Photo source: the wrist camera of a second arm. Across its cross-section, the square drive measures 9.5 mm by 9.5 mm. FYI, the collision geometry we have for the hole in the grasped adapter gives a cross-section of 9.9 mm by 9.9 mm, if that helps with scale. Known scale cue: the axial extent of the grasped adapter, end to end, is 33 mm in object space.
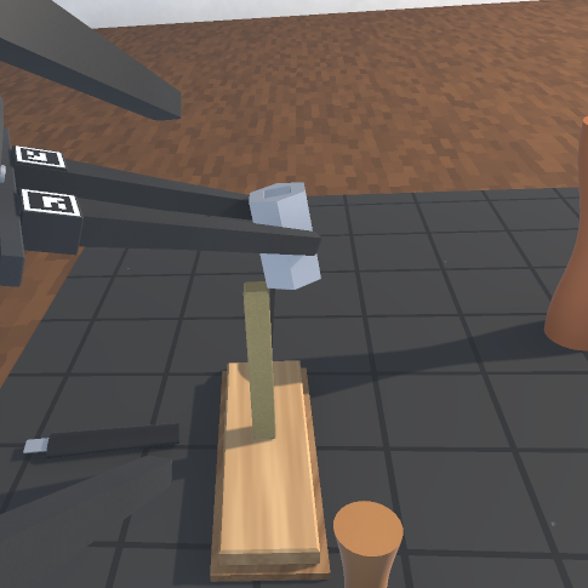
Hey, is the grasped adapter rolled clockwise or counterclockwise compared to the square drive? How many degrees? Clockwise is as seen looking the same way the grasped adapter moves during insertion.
0.8° clockwise
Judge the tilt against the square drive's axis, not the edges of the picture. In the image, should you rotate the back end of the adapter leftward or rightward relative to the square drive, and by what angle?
Rightward, 8.6°
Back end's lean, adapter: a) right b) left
b
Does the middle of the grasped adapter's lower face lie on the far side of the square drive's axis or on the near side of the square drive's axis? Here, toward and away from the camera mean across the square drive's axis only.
Far side
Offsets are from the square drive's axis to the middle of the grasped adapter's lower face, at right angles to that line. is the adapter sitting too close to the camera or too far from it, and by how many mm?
too far from the camera, 2 mm
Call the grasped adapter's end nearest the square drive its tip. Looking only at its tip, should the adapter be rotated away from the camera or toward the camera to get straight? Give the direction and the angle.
Away from the camera, 6.3°
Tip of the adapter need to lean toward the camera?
No
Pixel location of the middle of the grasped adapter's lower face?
[293, 277]
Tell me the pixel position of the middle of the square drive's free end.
[256, 286]
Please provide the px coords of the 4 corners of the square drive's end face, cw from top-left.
[245, 281], [266, 280], [266, 291], [245, 292]
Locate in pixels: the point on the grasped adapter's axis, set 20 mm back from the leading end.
[283, 227]
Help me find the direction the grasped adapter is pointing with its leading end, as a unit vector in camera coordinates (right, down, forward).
[0.22, 0.90, 0.37]
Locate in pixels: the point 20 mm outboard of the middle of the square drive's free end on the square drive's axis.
[253, 238]
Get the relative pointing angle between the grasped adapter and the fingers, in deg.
65.5
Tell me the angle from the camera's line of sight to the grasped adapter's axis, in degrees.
66.8
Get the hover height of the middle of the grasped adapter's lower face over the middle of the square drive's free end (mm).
2
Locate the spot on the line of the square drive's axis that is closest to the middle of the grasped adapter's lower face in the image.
[255, 281]
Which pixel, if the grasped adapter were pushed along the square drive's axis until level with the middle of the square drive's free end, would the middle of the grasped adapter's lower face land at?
[293, 282]
